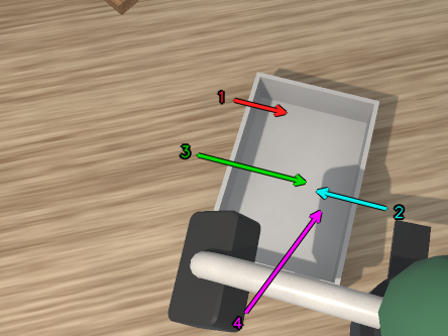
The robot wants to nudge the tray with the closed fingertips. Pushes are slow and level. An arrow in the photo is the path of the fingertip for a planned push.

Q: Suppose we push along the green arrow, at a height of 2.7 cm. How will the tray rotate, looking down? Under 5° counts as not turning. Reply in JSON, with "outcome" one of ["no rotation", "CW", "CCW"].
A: {"outcome": "no rotation"}

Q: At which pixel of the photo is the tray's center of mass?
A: (293, 183)

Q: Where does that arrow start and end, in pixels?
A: From (198, 155) to (304, 182)
